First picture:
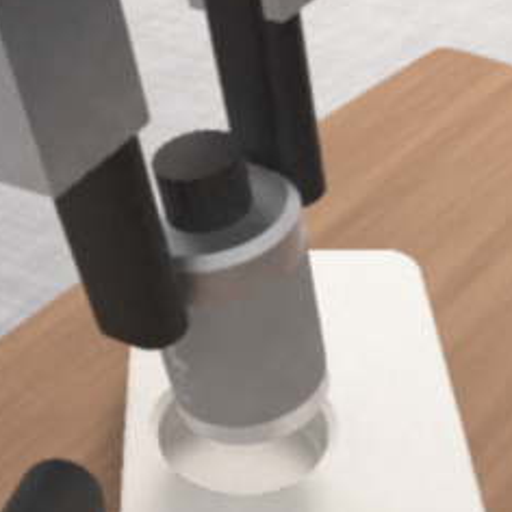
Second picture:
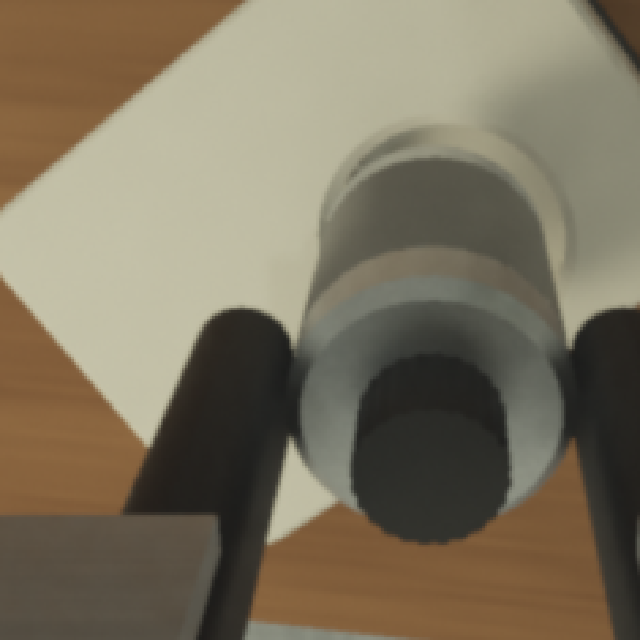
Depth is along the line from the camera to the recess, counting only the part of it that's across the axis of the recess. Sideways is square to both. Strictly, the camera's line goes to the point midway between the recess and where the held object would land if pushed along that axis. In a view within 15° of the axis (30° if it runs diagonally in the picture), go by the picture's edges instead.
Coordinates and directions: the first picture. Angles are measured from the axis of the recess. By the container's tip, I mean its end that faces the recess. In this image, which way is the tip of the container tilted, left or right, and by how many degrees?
Right, 10 degrees
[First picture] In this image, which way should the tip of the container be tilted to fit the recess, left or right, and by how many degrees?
Left, 10 degrees
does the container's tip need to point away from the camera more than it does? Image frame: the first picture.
no
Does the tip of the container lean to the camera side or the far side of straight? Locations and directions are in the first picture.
It leans to the far side, by 3°.
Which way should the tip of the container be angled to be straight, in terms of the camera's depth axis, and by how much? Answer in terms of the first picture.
Toward the camera, 3°
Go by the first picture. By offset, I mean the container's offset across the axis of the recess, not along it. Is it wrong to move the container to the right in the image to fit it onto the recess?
Yes
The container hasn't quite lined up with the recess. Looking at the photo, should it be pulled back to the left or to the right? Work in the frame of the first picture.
It should be pulled back to the left.
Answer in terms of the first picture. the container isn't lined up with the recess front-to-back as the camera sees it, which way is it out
forward, toward the camera
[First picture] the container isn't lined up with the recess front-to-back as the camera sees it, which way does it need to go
back, away from the camera
